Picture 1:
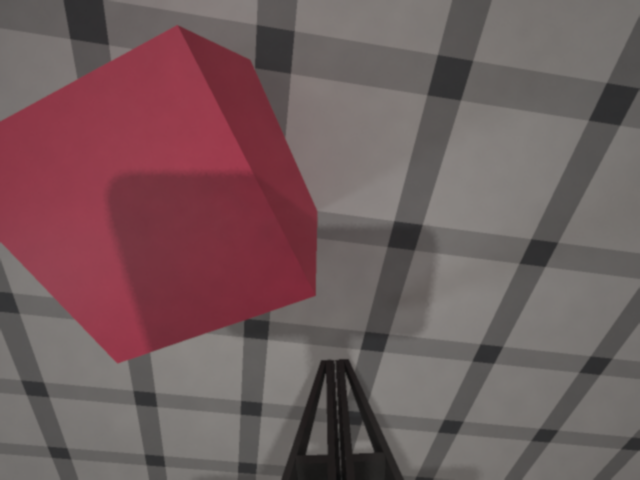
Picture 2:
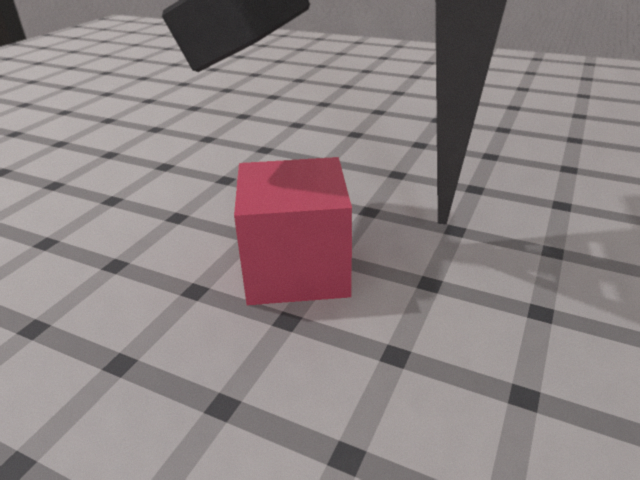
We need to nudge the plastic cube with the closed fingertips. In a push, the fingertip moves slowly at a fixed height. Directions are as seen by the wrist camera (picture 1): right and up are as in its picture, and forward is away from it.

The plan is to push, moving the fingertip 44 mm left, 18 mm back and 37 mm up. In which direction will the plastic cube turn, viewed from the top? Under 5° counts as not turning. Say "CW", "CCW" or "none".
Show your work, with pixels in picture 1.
The push goes from (335, 364) to (168, 250).
In picture 1, it goes mostly left.
The center of mass is at (190, 195). Projected to the push's height, it's at (200, 188).
The push's line passes below the center of mass.
Pushing left, below the center of mass, turns it clockwise.
Answer: CW
